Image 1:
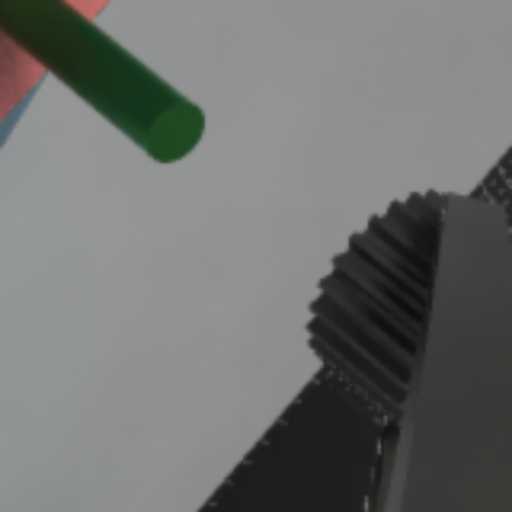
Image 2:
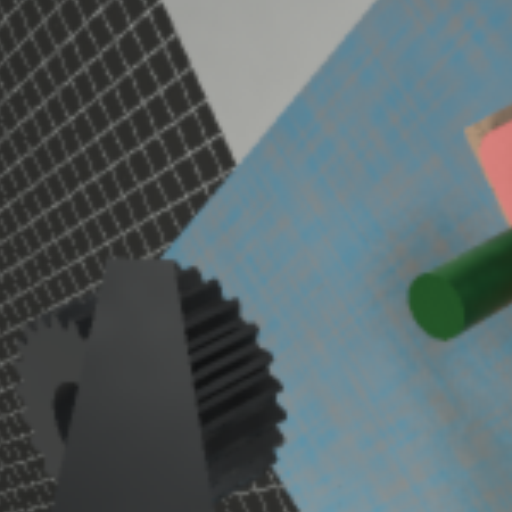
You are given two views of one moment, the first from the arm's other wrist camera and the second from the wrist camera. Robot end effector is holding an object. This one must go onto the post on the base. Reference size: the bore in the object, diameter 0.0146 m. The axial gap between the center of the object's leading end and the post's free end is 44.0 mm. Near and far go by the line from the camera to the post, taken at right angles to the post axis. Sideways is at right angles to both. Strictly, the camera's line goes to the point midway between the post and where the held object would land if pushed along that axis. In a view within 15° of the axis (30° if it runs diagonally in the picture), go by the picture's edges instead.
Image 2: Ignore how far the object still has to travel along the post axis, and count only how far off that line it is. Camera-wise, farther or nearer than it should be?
Farther

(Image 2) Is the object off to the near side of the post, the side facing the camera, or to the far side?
far

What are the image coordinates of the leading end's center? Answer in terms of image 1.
(385, 277)

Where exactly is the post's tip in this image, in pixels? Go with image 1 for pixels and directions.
(176, 133)

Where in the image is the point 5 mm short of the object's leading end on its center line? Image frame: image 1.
(407, 295)

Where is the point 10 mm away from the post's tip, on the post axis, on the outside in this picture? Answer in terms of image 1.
(214, 164)

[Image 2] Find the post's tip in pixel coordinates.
(435, 307)

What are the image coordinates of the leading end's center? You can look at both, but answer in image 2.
(203, 372)

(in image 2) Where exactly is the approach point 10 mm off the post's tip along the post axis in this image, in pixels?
(396, 329)

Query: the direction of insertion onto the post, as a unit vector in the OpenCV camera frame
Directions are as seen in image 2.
[0.71, -0.32, 0.63]

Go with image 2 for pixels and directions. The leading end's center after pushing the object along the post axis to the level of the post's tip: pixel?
(402, 270)

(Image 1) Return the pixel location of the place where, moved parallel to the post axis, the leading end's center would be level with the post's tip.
(212, 137)
